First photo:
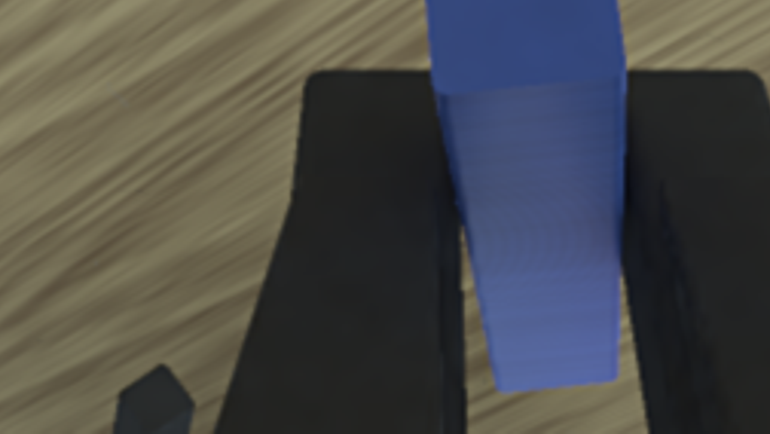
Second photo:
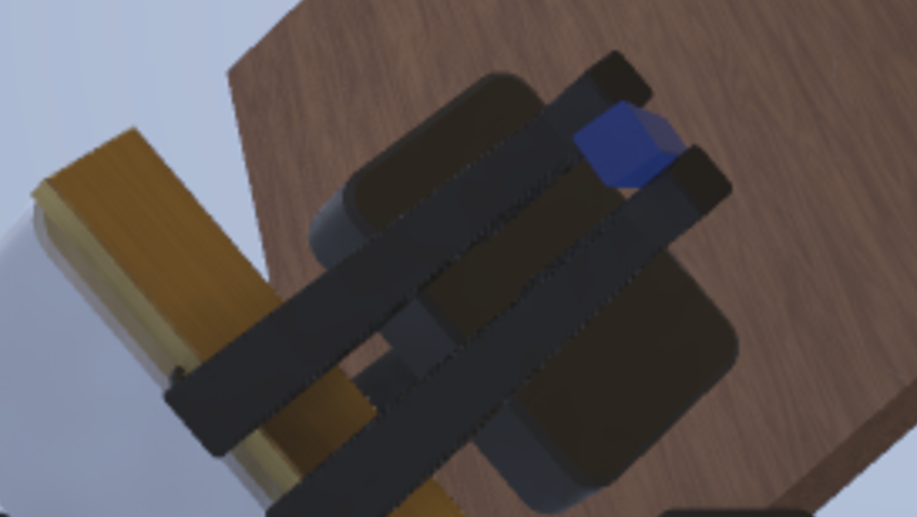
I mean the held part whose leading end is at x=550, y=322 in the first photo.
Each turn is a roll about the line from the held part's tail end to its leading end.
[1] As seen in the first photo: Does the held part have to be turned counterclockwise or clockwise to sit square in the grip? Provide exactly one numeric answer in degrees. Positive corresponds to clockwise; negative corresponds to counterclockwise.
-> +5
